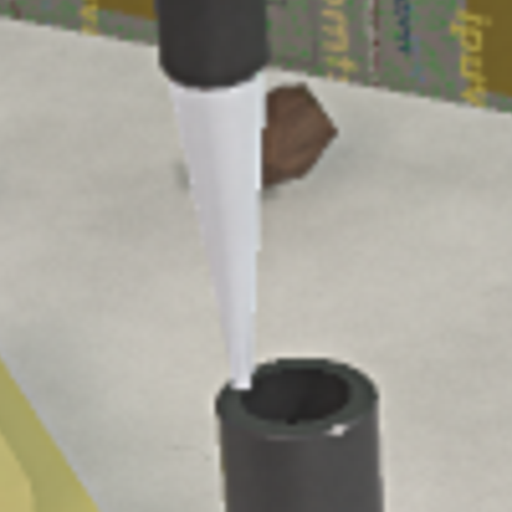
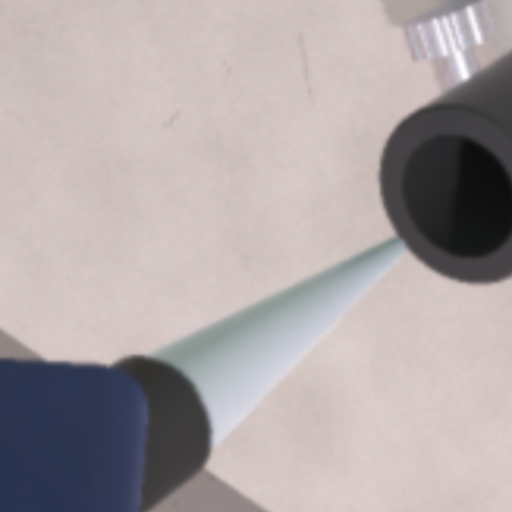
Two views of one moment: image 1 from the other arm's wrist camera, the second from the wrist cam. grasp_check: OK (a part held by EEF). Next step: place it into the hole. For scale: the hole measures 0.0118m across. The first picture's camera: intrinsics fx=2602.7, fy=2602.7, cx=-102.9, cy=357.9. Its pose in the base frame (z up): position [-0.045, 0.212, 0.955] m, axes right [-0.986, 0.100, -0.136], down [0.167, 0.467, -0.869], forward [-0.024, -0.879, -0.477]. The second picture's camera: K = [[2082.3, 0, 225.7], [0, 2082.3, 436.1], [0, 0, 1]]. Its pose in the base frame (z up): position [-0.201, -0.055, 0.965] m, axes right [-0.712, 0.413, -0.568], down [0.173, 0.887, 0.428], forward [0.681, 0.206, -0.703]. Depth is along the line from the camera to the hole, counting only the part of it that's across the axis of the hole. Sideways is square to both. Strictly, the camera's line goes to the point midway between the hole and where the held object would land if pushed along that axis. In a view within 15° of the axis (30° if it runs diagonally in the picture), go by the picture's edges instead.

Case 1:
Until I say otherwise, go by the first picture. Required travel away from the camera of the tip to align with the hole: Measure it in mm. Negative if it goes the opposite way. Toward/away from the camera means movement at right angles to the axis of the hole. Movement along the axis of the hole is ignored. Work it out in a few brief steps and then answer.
The first picture: tip at (242, 385), hole at (296, 395)
The second picture: tip at (397, 246), hole at (459, 197)
Let g be the gap along the axis, d the offset away from the first picture's camera, and s the offset to the right in the first picture
s ≈ -5.5 mm
In the first picture it looks 1.4 mm out along the axis: 0.86 g + 0.5 d + 0.01 s = 1.4
In the second picture it looks 0.4 mm across the axis (down is positive): -0.9 d + 0.43 s = 0.4
Solving: g = 3.5 mm, d = -3.1 mm
So: +3.1
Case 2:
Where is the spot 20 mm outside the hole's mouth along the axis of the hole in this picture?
(283, 228)
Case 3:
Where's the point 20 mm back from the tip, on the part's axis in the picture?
(228, 216)
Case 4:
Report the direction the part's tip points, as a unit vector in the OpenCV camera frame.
[0.14, 0.87, 0.48]
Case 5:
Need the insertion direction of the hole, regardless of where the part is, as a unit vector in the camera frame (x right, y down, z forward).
[0.14, 0.87, 0.48]
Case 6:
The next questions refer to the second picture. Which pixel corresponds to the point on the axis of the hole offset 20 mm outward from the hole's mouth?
(341, 280)
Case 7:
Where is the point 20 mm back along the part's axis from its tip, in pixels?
(275, 333)
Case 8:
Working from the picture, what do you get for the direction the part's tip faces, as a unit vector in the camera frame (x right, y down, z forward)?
[0.57, -0.43, 0.70]
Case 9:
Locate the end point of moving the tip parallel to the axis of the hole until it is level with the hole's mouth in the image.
(416, 232)
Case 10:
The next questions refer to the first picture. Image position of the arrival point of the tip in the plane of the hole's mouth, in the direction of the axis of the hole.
(244, 413)
